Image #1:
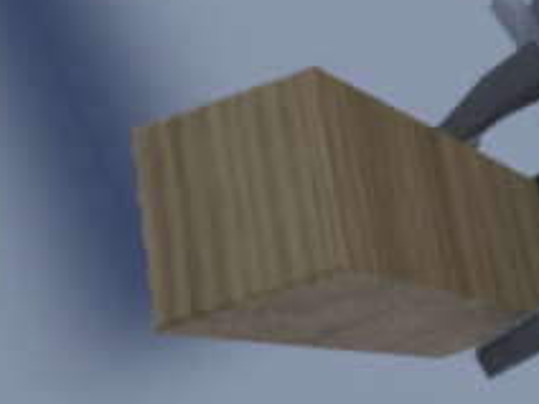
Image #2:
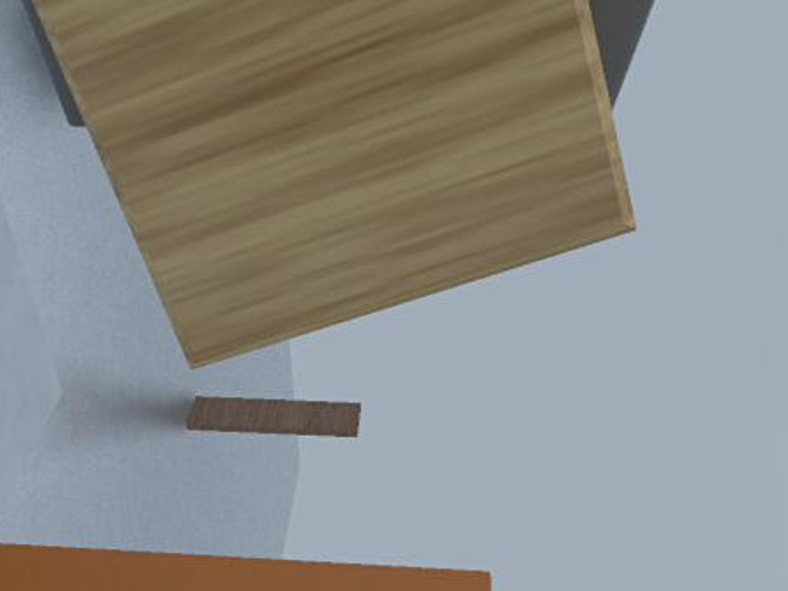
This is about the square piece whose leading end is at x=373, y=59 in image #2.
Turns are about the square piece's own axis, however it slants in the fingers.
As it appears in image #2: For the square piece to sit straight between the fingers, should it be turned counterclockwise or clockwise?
clockwise
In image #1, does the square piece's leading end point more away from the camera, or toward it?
toward
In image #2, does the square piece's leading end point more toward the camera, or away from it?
away
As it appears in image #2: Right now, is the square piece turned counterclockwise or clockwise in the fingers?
counterclockwise
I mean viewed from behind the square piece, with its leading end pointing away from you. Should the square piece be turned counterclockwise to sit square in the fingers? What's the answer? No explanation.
no
